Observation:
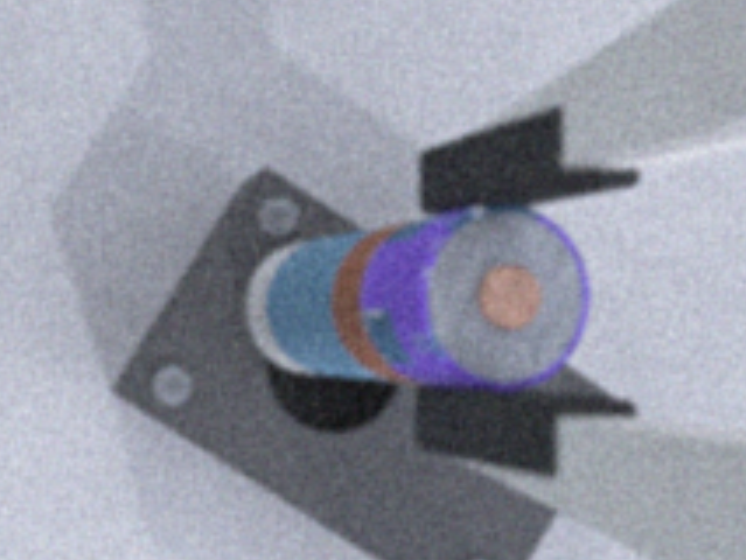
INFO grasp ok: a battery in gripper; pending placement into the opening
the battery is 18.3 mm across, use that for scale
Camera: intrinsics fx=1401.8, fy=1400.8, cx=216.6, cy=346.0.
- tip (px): (307, 307)
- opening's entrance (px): (335, 364)
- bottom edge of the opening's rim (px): (334, 433)
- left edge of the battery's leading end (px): (245, 307)
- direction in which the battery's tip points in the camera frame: [-0.24, -0.01, 0.97]
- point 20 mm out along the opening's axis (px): (367, 368)
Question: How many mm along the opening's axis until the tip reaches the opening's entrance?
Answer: Hard to tell from nearly end-on: roughly 0 to 16 mm. A side view would help.
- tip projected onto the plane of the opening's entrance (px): (304, 307)
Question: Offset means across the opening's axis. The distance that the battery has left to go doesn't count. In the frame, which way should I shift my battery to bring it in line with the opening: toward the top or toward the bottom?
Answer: bottom
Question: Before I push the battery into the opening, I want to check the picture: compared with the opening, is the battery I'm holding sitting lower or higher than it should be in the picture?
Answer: higher
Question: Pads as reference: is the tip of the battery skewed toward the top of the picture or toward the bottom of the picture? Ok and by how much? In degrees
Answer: 0.0°
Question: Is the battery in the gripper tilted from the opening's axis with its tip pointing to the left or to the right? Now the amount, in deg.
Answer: left, 6.3°
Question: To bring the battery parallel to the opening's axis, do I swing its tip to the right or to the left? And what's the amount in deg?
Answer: right, 6.3°
